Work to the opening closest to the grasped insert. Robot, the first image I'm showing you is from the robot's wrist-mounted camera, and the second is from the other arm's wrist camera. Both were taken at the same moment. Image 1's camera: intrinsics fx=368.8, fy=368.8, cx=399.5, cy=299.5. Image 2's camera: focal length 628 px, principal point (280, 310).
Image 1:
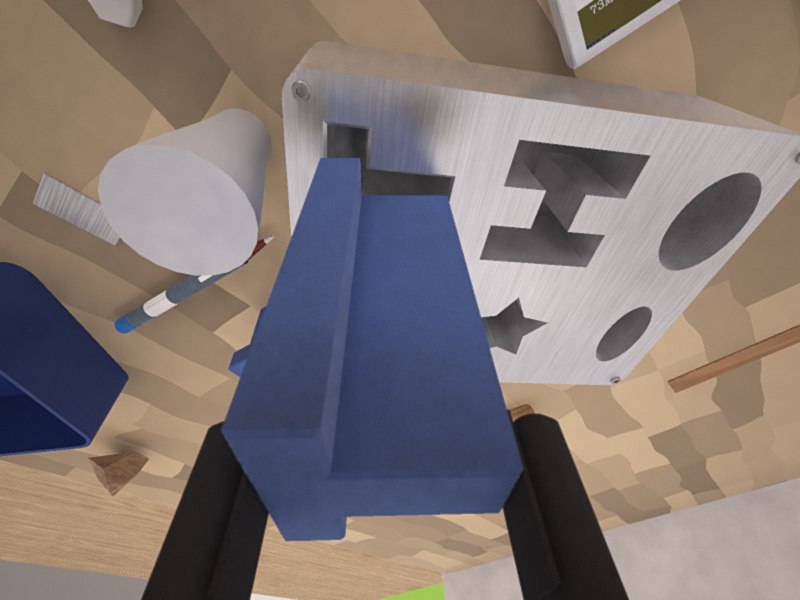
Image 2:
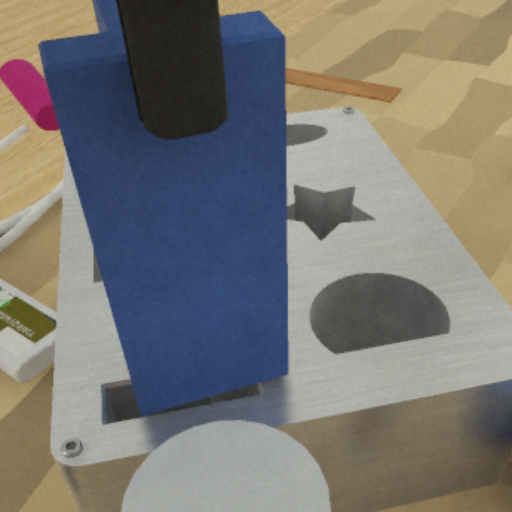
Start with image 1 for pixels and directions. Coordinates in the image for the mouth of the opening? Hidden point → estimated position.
(387, 196)
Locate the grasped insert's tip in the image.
(386, 216)
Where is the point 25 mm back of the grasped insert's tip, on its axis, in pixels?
(386, 258)
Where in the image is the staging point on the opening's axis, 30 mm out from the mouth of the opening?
(392, 245)
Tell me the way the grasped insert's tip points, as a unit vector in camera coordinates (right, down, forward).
[-0.03, -0.66, 0.75]
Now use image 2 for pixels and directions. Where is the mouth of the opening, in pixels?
(176, 352)
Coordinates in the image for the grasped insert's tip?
(198, 344)
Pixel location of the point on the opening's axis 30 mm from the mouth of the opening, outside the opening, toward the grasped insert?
(160, 270)
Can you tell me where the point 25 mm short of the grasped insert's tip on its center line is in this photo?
(188, 278)
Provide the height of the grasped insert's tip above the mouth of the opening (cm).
0.2
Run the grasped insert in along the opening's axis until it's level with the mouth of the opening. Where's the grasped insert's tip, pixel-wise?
(199, 348)
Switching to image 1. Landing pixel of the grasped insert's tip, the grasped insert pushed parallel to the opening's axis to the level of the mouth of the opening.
(386, 214)
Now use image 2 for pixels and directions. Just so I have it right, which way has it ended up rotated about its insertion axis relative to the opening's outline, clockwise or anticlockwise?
Anticlockwise
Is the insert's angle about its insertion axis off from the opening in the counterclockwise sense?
Yes.
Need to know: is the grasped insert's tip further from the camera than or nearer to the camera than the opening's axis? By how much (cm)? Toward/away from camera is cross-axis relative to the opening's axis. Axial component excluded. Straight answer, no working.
0.0 cm
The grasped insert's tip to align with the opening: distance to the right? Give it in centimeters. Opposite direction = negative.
-0.7
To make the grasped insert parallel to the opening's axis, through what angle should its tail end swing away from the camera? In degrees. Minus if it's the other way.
2.2
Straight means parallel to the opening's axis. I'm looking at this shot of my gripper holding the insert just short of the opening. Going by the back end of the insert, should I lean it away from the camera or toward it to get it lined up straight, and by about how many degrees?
Away from the camera, 2.2°
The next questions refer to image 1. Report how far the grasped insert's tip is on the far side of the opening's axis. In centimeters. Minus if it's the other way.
0.7
